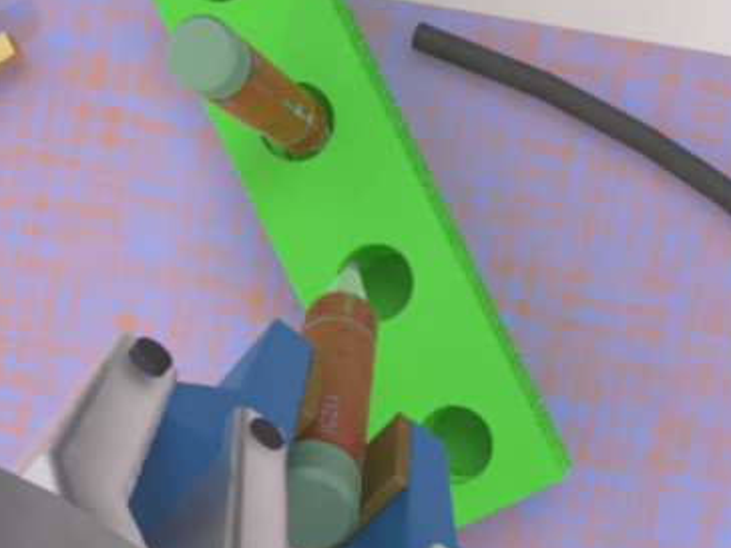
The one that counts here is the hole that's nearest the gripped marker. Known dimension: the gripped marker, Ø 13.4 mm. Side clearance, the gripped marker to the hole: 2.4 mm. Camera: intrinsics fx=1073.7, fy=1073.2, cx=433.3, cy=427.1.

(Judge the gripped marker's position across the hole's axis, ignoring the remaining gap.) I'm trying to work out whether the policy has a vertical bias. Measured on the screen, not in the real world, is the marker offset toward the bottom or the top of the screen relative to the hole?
Top
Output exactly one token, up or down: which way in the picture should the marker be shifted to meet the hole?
down
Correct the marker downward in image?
Yes
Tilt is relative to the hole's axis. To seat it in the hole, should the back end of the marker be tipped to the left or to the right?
left
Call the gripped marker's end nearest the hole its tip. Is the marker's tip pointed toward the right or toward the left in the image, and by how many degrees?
Toward the left, 9°
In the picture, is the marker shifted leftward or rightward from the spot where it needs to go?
It's shifted rightward.
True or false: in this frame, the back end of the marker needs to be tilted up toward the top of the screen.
True
